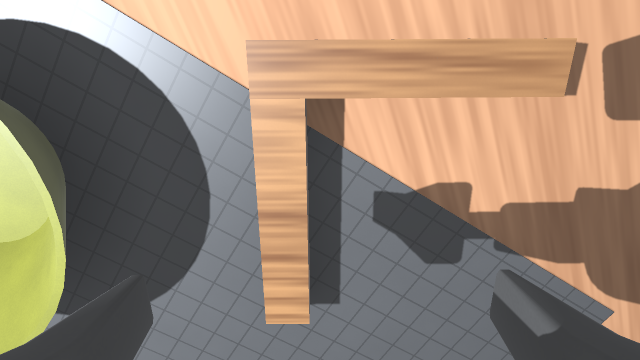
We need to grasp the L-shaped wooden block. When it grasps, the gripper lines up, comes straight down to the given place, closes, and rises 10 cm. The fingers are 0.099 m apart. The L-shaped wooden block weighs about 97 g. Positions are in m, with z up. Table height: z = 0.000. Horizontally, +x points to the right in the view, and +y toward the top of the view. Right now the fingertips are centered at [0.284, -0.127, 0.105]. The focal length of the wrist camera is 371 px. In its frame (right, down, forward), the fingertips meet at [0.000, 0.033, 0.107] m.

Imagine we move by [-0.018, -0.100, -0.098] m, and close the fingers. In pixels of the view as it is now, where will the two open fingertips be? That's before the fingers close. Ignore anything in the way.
[212, 327] and [369, 325]

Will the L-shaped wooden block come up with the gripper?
No.
